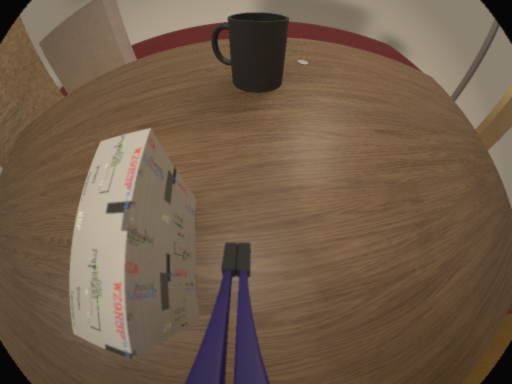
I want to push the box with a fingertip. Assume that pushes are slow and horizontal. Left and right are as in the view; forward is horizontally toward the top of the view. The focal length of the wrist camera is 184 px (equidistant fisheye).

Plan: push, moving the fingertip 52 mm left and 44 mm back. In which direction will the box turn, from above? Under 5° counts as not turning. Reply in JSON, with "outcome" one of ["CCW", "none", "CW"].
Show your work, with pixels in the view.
The push goes from (238, 246) to (159, 305).
In the view, it goes mostly left.
The center of mass is at (147, 247). Projected to the push's height, it's at (155, 250).
The push's line passes below the center of mass.
Pushing left, below the center of mass, turns it clockwise.
Answer: {"outcome": "CW"}
